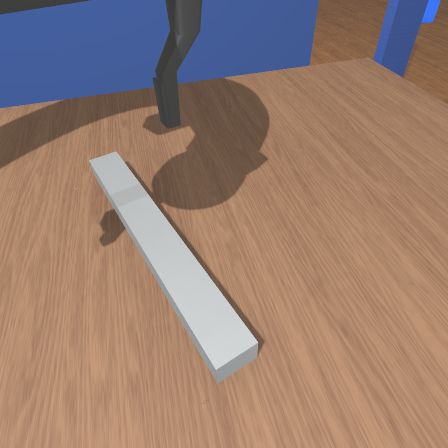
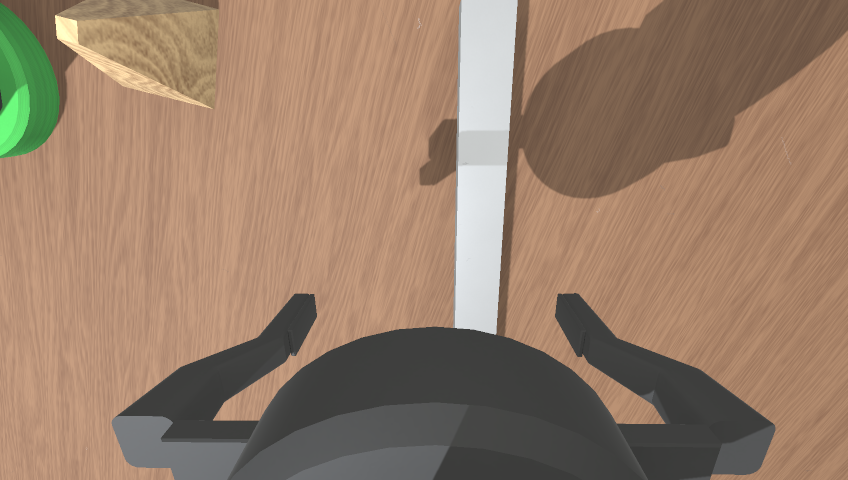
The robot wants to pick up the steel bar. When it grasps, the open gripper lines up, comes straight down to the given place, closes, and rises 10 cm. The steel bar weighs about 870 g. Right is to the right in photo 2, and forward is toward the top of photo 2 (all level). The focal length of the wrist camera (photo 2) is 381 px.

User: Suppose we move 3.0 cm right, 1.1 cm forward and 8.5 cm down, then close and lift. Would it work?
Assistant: Yes.

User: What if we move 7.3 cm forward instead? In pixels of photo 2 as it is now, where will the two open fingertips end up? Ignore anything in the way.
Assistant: [294, 111] and [582, 107]

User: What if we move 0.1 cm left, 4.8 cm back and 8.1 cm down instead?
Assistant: [358, 306] and [506, 306]

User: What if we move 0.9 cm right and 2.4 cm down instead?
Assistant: [350, 278] and [559, 277]

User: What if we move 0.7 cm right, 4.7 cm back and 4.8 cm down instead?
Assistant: [362, 335] and [533, 336]

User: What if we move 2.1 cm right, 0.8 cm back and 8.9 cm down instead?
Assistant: [392, 243] and [545, 242]

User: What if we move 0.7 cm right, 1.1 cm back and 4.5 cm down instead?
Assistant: [356, 280] and [540, 280]

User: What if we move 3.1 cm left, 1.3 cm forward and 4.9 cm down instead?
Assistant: [280, 232] and [467, 231]

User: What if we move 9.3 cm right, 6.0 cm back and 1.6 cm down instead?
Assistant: [529, 399] and [728, 400]
